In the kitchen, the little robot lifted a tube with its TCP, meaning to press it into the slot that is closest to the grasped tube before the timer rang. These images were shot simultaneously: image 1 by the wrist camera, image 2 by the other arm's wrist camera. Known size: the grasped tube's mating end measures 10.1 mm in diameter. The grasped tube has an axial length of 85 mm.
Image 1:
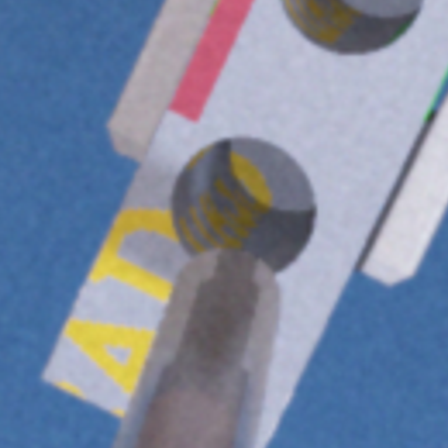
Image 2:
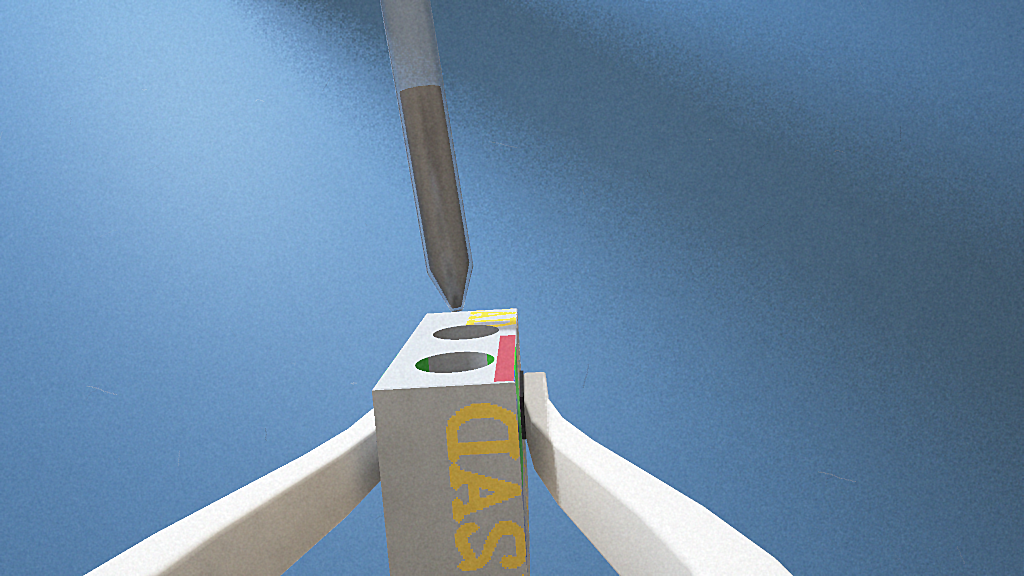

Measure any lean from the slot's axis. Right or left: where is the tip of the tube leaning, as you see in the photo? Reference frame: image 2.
right
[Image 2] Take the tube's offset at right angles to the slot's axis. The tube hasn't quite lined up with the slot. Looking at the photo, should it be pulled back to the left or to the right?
It should be pulled back to the right.
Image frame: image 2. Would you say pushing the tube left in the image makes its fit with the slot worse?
Yes
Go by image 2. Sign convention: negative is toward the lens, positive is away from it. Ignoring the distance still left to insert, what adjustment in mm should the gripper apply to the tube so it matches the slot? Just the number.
-5.4
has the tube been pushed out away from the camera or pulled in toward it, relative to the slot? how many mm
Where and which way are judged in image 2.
pushed out away from the camera, 5.4 mm
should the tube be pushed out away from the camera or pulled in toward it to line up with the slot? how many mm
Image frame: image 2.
pulled in toward the camera, 5.4 mm
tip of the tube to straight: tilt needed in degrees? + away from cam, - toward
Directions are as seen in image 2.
+2°
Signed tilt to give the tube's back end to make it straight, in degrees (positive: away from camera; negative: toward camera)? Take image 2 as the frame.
-2°
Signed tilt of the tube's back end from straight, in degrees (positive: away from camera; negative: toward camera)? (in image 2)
+2°
